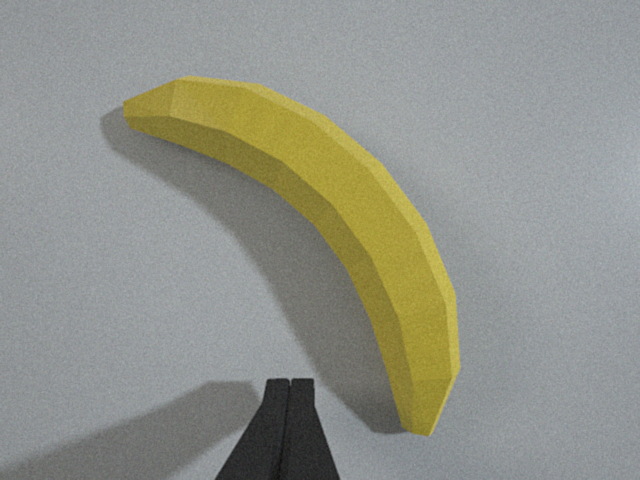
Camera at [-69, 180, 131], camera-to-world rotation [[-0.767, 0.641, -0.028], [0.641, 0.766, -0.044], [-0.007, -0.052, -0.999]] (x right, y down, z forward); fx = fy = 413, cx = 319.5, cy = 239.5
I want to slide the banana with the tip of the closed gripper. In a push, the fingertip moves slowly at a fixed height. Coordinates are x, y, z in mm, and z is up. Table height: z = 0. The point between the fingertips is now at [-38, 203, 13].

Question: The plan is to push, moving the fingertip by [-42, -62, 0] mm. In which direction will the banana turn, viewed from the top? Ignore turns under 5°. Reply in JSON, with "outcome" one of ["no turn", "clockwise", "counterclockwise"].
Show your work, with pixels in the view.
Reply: The push goes from [291, 396] to [265, 135].
In the view, it goes mostly up.
The center of mass is at [328, 212].
The push's line passes left of the center of mass.
Pushing up, left of the center of mass, turns it clockwise.
Answer: {"outcome": "clockwise"}
